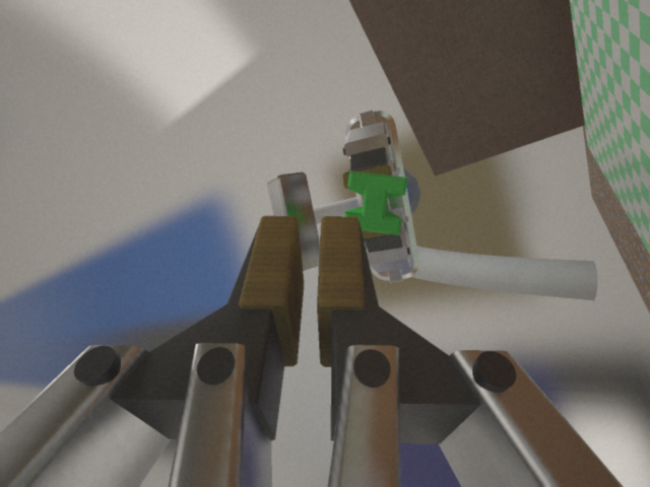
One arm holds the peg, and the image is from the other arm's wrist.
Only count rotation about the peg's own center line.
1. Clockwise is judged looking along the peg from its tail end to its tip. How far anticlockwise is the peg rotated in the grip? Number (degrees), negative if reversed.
18
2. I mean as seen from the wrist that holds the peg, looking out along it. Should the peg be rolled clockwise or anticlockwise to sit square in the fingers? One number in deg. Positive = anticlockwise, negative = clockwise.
-18
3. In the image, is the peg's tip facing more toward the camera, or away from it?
Toward
